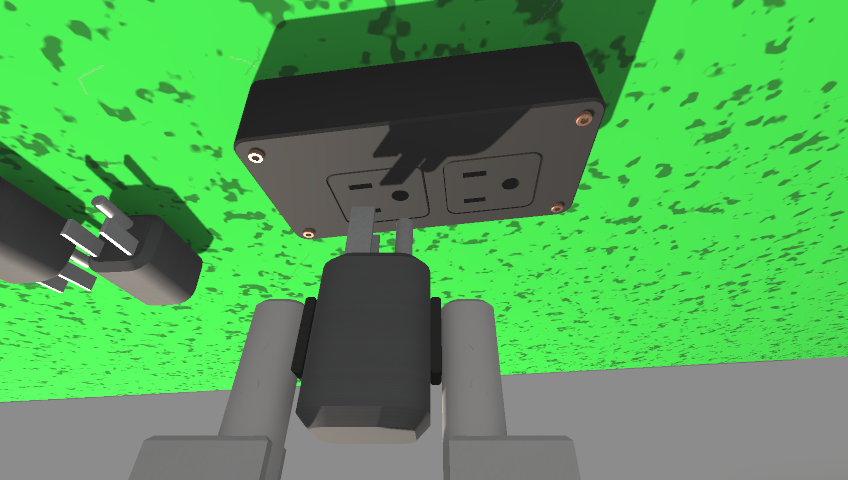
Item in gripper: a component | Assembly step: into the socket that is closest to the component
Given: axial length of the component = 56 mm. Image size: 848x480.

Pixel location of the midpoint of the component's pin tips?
(384, 221)

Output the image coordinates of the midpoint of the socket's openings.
(381, 197)

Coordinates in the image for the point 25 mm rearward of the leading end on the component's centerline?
(377, 300)

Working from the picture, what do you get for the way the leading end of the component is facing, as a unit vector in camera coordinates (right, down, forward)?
[0.00, -0.80, 0.60]

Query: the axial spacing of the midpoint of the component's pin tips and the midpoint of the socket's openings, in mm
12.0

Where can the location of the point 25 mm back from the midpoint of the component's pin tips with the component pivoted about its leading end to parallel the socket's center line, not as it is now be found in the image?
(384, 303)

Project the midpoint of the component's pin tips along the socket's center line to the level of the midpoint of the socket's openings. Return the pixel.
(384, 189)

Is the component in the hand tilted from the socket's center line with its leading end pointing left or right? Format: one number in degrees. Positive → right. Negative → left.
4

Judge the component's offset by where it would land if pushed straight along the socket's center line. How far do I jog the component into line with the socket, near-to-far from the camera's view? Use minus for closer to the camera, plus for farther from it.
+4.2 mm

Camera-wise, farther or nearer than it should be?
Nearer

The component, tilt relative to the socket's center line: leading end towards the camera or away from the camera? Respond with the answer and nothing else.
Away

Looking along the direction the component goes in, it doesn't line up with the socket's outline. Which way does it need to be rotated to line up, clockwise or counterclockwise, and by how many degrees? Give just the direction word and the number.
counterclockwise 6

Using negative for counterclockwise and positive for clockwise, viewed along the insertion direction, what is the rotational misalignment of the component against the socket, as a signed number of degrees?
+6°

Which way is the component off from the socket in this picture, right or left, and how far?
Right, 1.0 mm

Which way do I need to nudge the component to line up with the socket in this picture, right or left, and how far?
Left, 1.0 mm

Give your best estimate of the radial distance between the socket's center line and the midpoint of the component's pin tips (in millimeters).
4.3
